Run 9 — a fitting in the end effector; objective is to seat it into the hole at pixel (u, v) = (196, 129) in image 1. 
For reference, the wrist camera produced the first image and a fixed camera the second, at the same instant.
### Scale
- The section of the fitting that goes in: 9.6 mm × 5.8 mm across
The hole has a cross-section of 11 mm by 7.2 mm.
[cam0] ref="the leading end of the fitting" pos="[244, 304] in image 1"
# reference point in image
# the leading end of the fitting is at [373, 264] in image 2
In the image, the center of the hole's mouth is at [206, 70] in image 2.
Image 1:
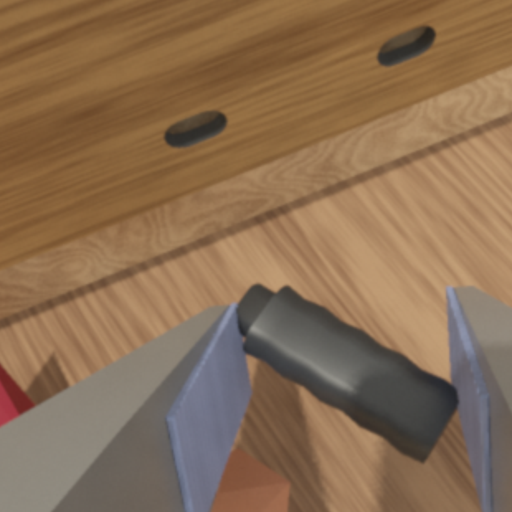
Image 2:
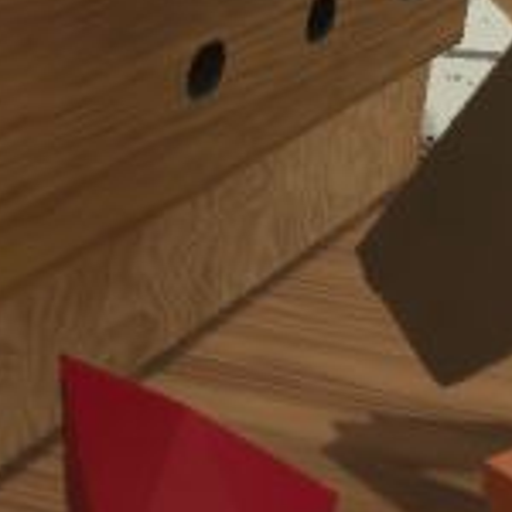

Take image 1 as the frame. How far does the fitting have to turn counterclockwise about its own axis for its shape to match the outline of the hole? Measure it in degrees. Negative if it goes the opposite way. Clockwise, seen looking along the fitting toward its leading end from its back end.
0
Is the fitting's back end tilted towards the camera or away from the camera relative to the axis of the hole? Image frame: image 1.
towards
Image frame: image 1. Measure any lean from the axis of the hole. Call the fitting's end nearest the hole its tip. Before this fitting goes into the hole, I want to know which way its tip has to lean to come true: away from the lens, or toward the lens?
Toward the lens
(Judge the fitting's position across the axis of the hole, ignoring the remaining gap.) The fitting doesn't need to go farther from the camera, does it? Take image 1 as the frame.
No, it doesn't.
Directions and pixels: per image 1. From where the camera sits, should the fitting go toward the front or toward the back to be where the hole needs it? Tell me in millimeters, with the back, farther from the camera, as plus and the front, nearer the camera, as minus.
-18.0 mm
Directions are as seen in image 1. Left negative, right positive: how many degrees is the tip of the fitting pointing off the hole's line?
-34°
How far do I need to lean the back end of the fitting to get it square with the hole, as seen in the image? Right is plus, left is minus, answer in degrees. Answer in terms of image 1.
-34°
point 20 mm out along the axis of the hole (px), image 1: [234, 228]
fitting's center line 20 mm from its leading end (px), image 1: [337, 363]
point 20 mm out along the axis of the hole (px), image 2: [365, 103]
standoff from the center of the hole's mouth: 0.0250 m
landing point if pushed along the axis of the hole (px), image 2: [175, 213]
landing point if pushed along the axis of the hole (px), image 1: [201, 192]
